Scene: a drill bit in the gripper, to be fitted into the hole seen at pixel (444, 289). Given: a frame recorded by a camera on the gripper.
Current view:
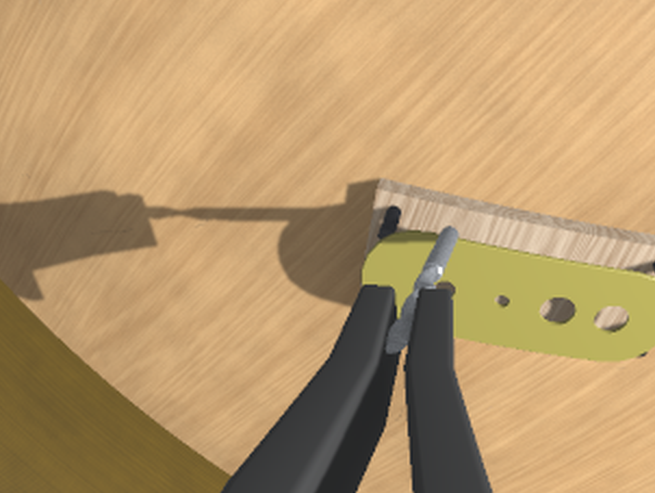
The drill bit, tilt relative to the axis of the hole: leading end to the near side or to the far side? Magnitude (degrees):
12° to the far side
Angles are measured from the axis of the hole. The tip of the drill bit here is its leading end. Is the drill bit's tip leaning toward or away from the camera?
It's leaning away from the camera.
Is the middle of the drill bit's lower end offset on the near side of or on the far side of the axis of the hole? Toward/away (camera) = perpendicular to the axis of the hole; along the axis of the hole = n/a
Near side
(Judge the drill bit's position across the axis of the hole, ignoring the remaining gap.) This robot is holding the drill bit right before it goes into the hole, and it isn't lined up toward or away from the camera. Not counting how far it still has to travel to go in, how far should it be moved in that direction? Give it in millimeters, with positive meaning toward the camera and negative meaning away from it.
-21.4 mm
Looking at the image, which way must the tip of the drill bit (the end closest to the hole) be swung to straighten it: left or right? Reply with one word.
left
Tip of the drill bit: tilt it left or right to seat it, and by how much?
Left by 6°
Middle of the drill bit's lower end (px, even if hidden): [450, 233]
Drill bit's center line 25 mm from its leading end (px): [435, 264]
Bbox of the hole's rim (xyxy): [434, 281, 455, 298]
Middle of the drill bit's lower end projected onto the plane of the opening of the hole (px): [450, 232]
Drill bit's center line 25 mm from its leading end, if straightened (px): [442, 282]
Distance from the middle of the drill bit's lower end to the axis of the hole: 21.5 mm
